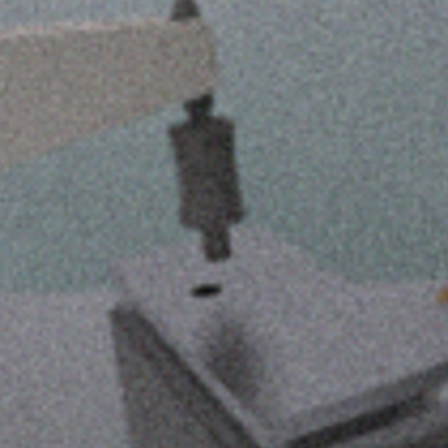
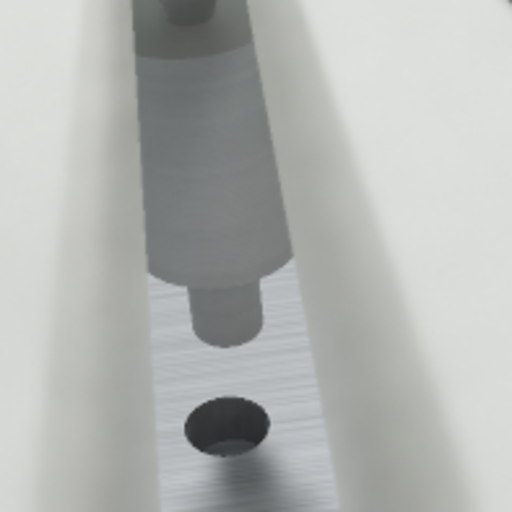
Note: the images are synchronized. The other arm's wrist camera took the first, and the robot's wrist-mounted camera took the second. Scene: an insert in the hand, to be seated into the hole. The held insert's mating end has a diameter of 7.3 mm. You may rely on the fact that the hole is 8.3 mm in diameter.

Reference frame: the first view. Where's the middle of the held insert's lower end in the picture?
x=218, y=257
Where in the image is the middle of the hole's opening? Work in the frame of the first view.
x=206, y=290
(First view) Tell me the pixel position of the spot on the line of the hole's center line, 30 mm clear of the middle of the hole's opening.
x=191, y=180
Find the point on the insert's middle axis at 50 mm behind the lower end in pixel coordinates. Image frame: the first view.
x=192, y=65
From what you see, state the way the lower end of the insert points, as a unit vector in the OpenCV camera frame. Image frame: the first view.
[0.14, 0.94, 0.31]
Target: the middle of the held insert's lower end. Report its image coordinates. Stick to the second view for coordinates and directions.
x=228, y=325
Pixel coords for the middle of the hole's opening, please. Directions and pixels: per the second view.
x=227, y=425
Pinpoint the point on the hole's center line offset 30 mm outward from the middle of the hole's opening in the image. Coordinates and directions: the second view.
x=194, y=165
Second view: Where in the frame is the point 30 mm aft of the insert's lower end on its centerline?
x=196, y=61
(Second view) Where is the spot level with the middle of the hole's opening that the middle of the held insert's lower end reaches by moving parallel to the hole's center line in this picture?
x=236, y=397
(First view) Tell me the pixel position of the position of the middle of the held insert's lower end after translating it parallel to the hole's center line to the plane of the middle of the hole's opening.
x=222, y=288
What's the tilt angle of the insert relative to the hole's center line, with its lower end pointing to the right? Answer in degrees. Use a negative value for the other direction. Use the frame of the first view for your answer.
+0.1
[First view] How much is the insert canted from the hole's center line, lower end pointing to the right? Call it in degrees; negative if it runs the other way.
+0.1
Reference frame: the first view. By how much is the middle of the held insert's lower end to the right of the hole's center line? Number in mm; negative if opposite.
+4.2
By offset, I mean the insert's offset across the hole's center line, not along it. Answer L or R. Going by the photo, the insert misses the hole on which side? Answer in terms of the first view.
R
